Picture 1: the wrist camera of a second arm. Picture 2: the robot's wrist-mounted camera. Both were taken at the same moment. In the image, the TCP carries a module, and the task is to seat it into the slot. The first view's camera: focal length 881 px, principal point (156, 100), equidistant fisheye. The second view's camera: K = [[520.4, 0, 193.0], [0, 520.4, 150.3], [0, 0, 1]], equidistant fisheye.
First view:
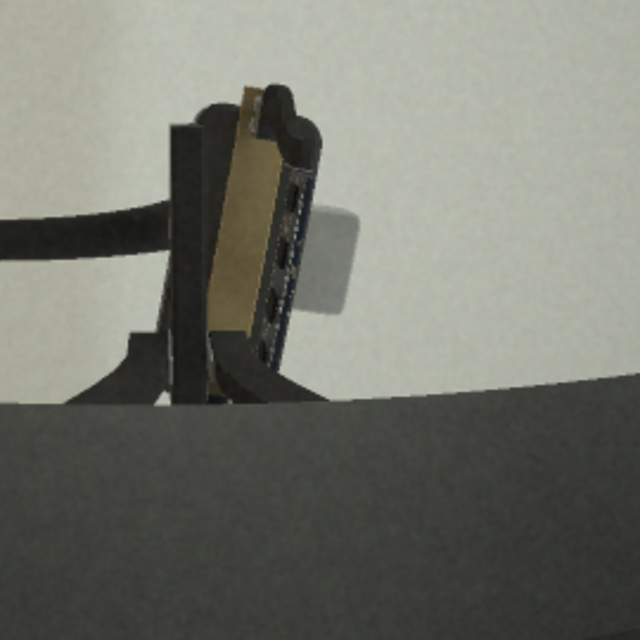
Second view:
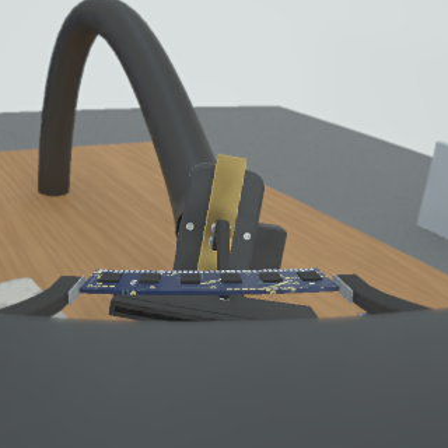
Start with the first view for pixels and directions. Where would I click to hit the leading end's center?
(277, 351)
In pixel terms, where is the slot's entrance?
(184, 317)
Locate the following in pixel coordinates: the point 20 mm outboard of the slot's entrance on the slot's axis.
(182, 298)
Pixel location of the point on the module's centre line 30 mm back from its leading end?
(266, 321)
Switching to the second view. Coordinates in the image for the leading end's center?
(207, 272)
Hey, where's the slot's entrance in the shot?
(221, 327)
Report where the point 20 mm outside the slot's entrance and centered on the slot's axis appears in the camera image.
(224, 346)
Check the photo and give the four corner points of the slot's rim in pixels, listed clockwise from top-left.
(117, 306), (322, 337), (321, 343), (117, 312)
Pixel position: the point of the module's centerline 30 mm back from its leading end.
(210, 291)
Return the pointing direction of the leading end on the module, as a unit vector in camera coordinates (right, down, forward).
[0.00, 0.02, 1.00]
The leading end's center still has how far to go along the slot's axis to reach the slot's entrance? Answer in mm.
3 mm
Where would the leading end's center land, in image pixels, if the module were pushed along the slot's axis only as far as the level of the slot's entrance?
(207, 270)
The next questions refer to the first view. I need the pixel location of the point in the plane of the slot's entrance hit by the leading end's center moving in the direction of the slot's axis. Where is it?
(278, 355)
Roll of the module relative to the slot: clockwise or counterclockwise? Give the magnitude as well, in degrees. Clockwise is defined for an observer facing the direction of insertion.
Counterclockwise, 10°
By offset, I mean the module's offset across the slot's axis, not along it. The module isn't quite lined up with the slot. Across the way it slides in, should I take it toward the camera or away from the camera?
toward
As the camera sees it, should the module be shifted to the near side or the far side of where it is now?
the near side
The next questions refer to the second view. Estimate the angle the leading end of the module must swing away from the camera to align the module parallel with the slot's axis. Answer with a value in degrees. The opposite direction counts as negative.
-2
